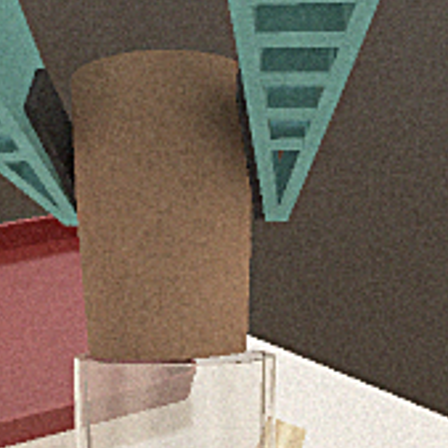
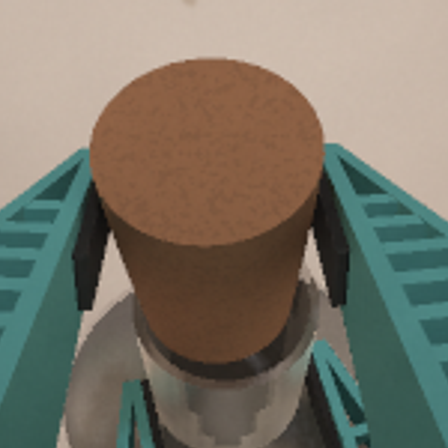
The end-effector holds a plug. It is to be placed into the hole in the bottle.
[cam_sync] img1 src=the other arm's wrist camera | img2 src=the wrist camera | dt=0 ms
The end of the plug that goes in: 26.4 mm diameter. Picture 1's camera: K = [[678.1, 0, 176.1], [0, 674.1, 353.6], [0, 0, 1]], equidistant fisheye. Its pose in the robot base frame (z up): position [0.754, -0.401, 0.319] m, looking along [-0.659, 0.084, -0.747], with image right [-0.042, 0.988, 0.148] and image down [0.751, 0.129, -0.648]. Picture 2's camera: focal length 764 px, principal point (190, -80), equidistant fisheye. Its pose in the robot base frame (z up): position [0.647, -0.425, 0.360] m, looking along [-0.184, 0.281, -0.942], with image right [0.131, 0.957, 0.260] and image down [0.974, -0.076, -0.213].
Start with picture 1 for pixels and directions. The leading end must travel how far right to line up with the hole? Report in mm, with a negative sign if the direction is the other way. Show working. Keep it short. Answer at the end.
Leading end at (167, 351), hole at (174, 354)
Gap along the axis ≈ 0.4 mm
Pushed straight in, it lands at (167, 353)
Its miss has a component of 7.1 px left
Scale that way ≈ 6.59 px/mm
Offset = 7.1 / 6.59 = 1.1 mm
=> 1.1
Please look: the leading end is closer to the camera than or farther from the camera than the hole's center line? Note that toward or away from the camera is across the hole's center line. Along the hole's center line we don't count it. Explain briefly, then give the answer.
Picture 1: leading end at (167, 351), hole at (174, 354)
Picture 2: leading end at (217, 295), hole at (226, 304)
Let g be the gap along the axis, d the offset away from picture 1's camera, and s the offset to the right in picture 1
s ≈ -1.1 mm
In picture 1 it looks 0.5 mm out along the axis: 1.0 g + 0.09 d = 0.5
In picture 2 it looks 1.4 mm out along the axis: 0.43 g + 0.88 d + 0.21 s = 1.4
Solving: g = 0.3 mm, d = 1.7 mm
=> farther
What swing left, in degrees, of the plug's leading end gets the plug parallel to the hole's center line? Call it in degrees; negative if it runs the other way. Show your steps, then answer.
Leading end at (167, 351)
30 mm back along its center line: (162, 157)
If it were straight, that would be at (166, 157)
The difference has a component of 3.5 px left
At about 6.53 px/mm, that's 3.5 / 6.53 = 0.5 mm
Its rear end leans asin(0.5 / 30) = 1° that way, so its leading end points right
=> 1
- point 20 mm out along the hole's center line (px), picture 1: (173, 222)
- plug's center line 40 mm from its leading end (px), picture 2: (207, 156)
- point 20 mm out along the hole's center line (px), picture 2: (225, 245)
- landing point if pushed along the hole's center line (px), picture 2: (217, 296)
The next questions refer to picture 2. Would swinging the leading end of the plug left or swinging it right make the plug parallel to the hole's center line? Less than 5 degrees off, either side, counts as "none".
none
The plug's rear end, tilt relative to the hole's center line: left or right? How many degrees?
left, 1 degree
